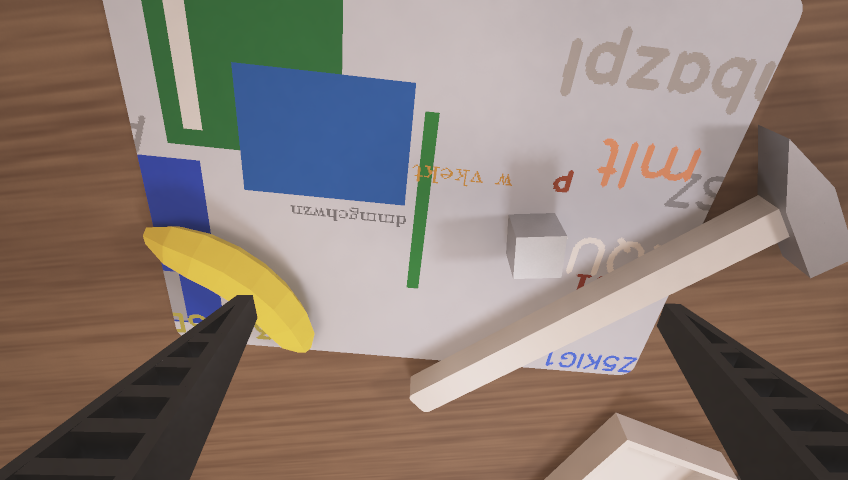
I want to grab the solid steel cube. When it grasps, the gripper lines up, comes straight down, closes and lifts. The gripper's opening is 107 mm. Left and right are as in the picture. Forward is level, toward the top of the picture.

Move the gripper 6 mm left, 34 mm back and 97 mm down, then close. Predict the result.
A finger hits the solid steel cube on the way in.

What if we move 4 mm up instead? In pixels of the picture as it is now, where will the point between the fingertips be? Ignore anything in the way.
(459, 321)

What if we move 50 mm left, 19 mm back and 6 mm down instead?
(286, 349)

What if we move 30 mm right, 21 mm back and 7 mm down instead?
(554, 351)

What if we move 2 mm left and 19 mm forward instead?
(454, 249)

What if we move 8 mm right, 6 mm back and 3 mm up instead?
(487, 337)

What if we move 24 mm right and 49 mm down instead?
(518, 222)

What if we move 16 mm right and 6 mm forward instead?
(521, 293)

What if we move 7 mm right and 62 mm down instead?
(467, 207)
